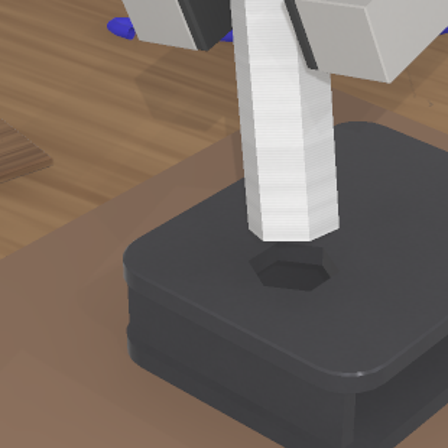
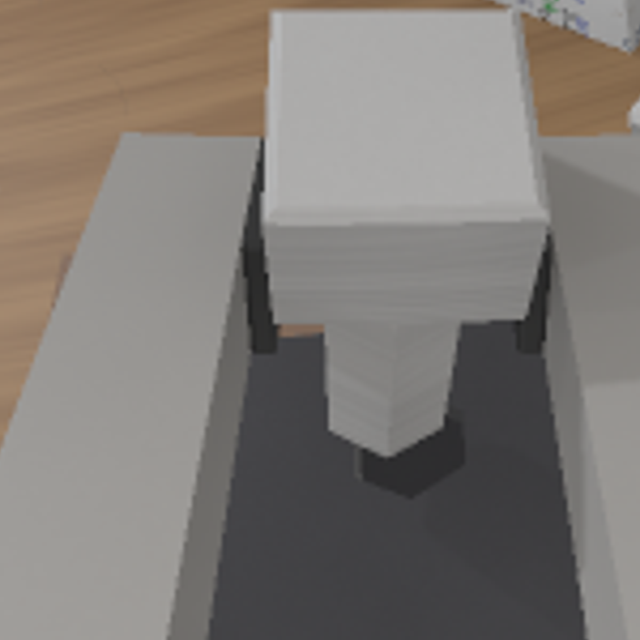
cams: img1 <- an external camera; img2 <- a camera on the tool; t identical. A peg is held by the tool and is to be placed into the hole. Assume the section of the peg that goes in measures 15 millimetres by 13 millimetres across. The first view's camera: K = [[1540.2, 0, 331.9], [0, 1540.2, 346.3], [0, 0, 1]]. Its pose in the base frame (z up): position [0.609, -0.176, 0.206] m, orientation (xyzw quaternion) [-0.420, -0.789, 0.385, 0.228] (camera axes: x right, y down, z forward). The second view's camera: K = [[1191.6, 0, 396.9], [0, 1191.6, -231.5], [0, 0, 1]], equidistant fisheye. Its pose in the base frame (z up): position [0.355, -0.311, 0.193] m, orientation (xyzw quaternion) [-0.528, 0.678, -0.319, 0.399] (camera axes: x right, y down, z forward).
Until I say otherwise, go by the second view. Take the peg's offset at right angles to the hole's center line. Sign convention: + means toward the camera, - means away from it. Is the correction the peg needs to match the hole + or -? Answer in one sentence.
The correction is +.
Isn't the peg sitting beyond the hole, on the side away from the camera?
Yes
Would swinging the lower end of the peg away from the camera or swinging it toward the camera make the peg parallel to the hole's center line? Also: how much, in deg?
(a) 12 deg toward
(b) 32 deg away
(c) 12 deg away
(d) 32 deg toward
a
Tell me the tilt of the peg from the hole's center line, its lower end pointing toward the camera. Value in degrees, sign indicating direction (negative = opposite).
-12
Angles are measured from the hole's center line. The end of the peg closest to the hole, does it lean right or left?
It leans left.
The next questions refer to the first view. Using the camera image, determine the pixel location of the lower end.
(293, 228)
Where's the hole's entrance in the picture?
(293, 266)
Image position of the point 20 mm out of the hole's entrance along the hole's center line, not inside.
(296, 162)
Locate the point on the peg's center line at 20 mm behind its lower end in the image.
(285, 108)
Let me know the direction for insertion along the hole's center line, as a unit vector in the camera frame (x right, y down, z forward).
[-0.04, 0.80, 0.60]
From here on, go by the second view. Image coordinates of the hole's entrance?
(408, 444)
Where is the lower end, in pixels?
(384, 400)
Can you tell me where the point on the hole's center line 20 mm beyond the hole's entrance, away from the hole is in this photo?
(372, 361)
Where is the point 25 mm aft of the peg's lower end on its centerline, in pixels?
(390, 305)
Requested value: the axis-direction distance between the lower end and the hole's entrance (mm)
8.7
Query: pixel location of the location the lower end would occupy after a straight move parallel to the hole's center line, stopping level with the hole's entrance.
(399, 434)
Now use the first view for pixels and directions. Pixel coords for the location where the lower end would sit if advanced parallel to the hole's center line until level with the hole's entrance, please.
(292, 272)
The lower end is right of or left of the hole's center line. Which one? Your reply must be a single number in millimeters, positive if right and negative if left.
-0.2
